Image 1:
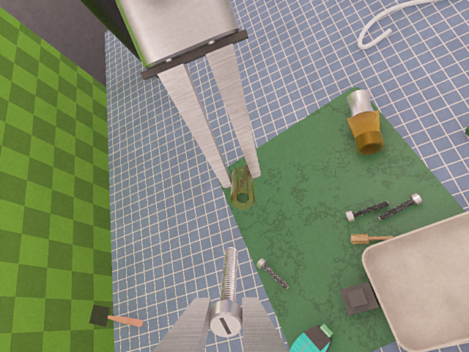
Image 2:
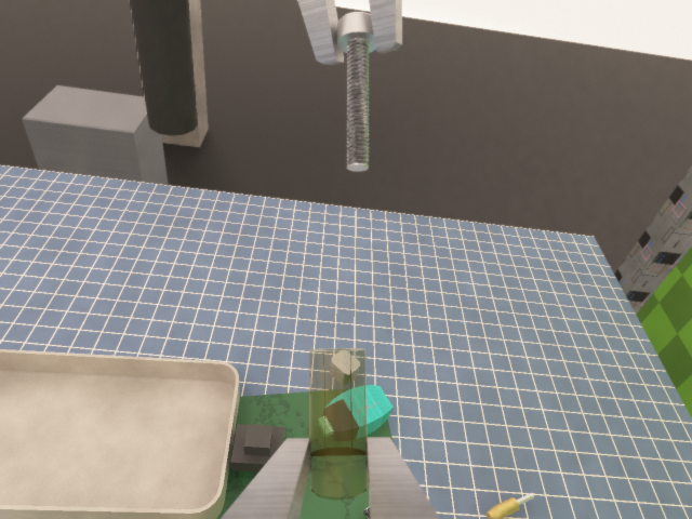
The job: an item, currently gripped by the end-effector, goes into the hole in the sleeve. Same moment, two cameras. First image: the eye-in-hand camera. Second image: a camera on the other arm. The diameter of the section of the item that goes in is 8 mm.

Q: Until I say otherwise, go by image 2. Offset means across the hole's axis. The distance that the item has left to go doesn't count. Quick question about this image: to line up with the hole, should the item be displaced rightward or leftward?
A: It should be displaced leftward.
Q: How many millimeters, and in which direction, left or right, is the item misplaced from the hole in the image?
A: 7.9 mm, right
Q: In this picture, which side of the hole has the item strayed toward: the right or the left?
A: It has strayed toward the right.
